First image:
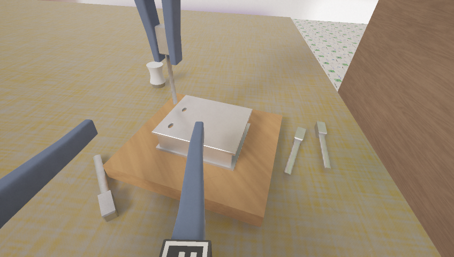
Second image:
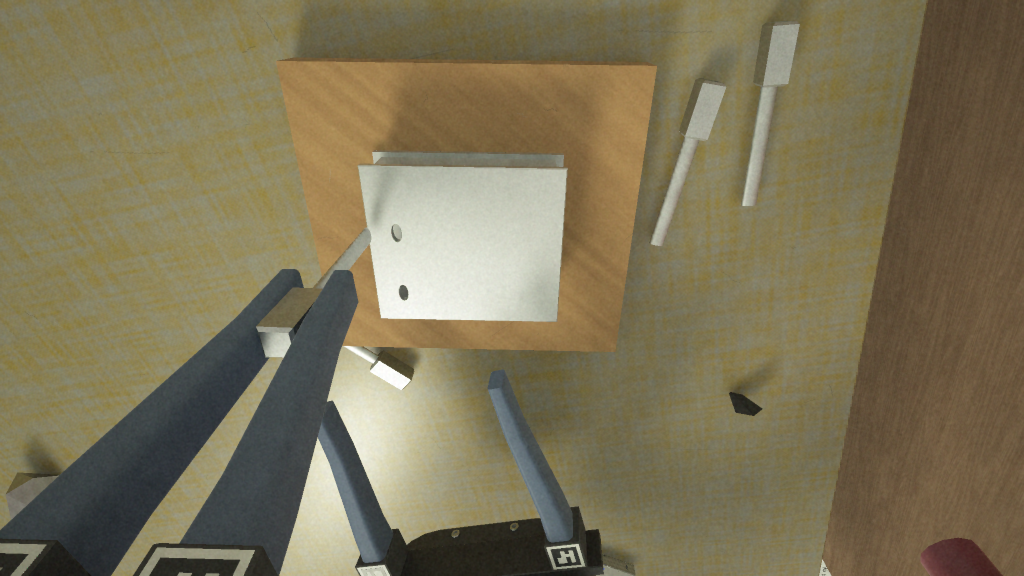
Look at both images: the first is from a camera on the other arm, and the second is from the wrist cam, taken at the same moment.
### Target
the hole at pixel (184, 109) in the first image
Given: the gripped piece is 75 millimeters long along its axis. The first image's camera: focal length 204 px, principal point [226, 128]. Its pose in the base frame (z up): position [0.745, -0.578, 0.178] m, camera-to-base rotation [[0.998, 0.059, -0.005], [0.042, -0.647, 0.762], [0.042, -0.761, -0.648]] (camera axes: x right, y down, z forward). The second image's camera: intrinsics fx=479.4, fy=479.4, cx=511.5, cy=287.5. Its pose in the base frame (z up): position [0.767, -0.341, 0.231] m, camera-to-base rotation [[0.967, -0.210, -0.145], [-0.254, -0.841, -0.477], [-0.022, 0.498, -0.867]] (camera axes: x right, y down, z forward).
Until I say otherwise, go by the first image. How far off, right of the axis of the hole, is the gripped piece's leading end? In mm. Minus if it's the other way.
-8.3
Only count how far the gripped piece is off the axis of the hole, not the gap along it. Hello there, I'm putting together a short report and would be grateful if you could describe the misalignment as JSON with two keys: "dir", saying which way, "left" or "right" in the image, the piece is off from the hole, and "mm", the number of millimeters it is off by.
{"dir": "left", "mm": 8.3}
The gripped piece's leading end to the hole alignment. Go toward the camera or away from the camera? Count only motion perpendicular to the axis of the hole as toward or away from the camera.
Toward
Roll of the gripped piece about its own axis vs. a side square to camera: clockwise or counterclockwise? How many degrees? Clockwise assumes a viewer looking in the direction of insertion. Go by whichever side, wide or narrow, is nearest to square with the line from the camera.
Can't tell exactly from this view: probably between 50° clockwise and 10° counterclockwise. I'd look again from closer, or from another side.
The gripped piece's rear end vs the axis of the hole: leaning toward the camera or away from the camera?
Away
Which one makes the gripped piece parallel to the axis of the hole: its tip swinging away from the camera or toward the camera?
Away
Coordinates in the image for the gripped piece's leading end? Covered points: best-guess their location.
[175, 102]
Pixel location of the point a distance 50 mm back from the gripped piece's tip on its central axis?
[167, 55]
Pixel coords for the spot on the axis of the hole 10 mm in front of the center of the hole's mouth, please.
[183, 101]
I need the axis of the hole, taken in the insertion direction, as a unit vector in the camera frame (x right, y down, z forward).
[-0.04, 0.76, 0.65]
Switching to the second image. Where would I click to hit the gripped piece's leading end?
[367, 235]
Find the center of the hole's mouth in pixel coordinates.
[396, 233]
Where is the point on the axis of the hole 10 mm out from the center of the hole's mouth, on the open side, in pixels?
[390, 243]
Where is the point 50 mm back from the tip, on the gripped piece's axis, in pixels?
[315, 298]
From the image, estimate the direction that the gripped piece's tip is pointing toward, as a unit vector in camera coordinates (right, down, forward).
[0.05, -0.48, 0.88]
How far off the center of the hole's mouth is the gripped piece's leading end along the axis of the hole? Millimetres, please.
5.3 mm
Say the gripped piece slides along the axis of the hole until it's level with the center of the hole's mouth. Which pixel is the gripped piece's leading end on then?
[370, 230]
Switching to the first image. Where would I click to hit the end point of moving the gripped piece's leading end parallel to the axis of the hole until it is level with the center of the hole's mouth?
[175, 106]
